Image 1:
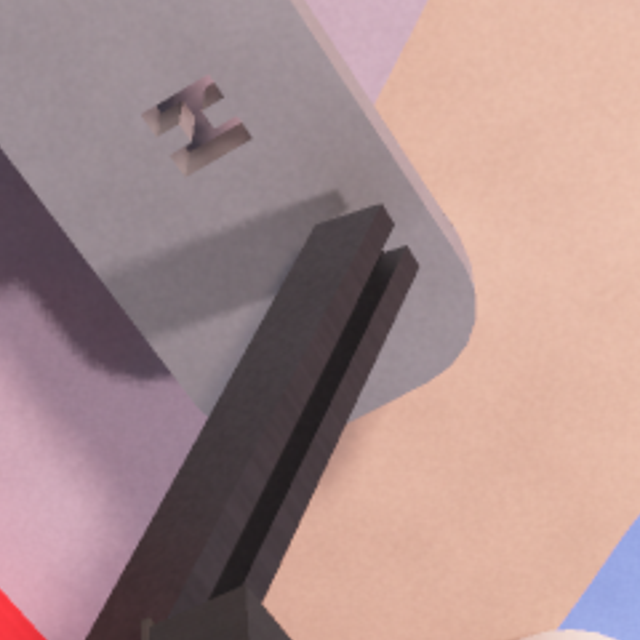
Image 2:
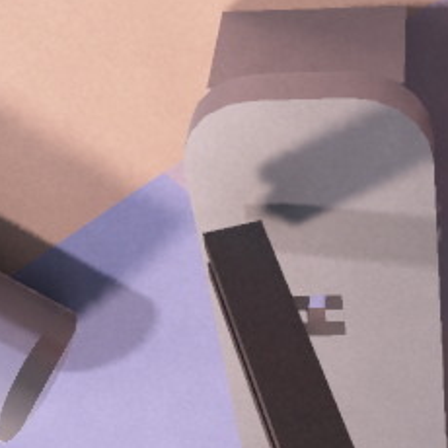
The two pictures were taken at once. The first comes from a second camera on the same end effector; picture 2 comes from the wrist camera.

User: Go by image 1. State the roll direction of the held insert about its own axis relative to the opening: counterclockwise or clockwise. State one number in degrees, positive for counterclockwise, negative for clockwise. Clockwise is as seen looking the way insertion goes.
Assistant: -2
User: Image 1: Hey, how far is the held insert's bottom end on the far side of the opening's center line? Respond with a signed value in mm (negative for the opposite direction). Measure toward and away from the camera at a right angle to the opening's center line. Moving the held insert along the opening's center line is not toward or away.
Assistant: +9.8
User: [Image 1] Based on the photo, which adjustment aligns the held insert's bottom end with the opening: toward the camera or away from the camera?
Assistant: toward
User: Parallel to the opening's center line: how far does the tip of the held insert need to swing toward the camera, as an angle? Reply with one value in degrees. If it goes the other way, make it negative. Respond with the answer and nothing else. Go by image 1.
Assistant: -10
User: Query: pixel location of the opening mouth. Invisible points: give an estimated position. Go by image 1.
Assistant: (196, 126)
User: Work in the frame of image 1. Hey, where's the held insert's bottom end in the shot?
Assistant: (367, 245)
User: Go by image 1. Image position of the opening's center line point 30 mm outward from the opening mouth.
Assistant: (176, 269)
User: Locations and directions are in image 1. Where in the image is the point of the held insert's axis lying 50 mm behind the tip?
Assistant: (185, 601)
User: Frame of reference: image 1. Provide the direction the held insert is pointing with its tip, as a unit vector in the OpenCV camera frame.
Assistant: [0.37, -0.59, 0.72]
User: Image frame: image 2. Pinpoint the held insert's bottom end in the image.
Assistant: (235, 248)
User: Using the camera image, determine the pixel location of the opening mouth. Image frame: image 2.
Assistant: (316, 316)
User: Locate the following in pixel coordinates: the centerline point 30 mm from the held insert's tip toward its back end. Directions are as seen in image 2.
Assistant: (296, 410)
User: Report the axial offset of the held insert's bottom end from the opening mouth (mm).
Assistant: 5.3 mm
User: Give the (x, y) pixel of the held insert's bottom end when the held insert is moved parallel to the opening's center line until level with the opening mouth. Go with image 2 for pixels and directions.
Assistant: (239, 223)
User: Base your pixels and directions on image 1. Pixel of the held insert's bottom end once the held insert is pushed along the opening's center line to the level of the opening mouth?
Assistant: (366, 221)
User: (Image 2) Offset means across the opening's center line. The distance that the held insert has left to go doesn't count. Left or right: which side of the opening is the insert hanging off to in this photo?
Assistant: left
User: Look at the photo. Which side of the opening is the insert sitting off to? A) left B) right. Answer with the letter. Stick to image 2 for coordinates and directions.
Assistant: A
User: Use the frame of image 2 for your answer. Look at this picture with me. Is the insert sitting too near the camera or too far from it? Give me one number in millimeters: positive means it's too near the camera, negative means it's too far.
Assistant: +15.6 mm
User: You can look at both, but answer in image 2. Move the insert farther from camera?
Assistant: Yes
